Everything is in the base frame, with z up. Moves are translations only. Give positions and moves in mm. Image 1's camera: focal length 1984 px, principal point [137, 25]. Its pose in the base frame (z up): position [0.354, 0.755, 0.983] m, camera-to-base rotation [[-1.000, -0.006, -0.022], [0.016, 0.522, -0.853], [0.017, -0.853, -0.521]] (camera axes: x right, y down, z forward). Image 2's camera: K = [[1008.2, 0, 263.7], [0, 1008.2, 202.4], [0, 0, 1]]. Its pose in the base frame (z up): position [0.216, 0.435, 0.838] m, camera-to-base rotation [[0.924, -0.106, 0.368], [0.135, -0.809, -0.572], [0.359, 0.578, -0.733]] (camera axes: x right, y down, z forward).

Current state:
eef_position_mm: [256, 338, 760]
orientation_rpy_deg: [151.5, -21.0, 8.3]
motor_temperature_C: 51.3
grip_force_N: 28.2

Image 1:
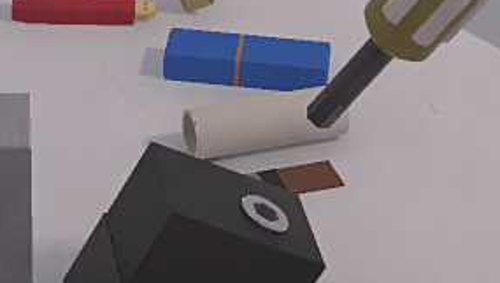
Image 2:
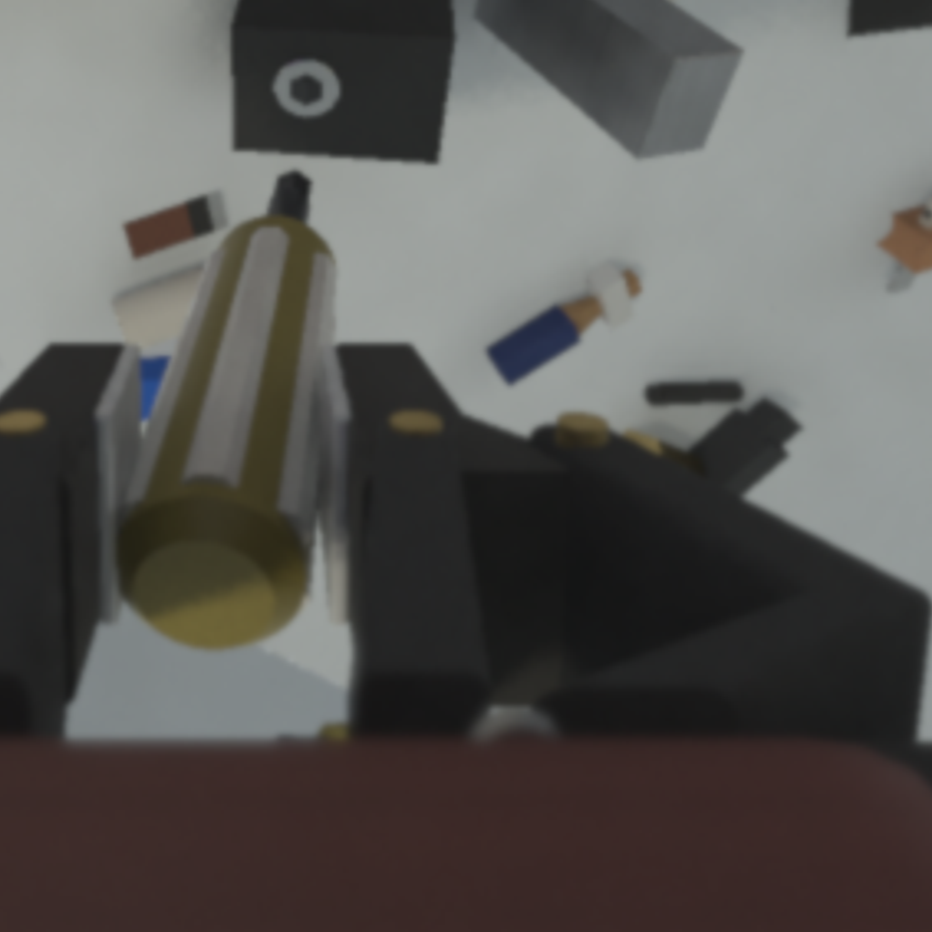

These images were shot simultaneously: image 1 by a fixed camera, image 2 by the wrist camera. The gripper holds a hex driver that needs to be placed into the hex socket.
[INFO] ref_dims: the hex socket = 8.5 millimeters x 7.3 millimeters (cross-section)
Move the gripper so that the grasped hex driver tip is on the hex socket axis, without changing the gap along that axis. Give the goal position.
[255, 342, 760]
